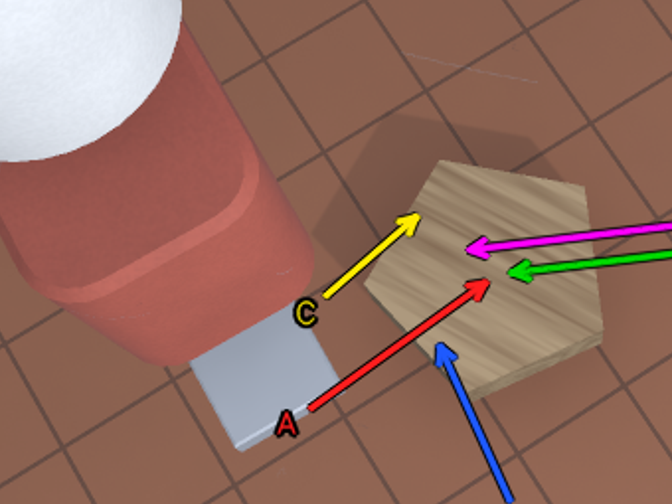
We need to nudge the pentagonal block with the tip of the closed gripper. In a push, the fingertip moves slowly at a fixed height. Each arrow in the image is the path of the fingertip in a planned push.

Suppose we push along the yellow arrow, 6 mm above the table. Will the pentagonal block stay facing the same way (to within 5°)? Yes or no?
No
